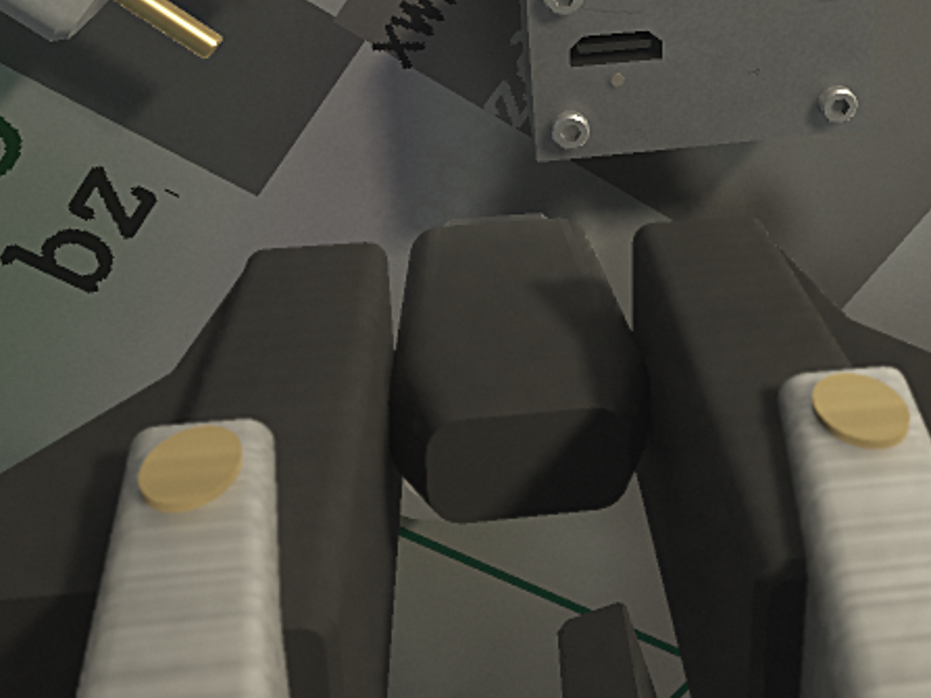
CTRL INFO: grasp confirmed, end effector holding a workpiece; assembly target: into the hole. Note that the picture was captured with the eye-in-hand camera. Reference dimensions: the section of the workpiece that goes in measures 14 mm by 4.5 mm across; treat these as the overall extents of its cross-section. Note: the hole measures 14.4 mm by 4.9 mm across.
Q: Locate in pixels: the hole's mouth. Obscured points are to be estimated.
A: (616, 48)
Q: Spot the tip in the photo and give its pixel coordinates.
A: (496, 236)
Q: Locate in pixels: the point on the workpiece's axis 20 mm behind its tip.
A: (507, 311)
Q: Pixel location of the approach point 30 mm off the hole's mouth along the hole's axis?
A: (659, 146)
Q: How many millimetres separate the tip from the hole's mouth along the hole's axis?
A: 41.8 mm
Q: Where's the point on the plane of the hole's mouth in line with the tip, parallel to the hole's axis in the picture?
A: (483, 72)
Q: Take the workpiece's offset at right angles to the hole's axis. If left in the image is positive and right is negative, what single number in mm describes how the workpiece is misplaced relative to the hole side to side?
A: +20.7 mm
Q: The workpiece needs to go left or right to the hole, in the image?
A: Right
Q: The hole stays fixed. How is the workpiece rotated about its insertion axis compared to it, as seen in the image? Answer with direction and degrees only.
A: clockwise 2 degrees
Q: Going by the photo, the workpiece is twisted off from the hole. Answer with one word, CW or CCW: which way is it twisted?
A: CW
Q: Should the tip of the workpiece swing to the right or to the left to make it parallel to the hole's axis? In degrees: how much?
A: 4° right
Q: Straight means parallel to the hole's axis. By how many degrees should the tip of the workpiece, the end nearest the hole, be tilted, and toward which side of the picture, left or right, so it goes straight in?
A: 4° to the right
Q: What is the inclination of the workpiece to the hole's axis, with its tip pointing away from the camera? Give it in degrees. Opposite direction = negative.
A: 17
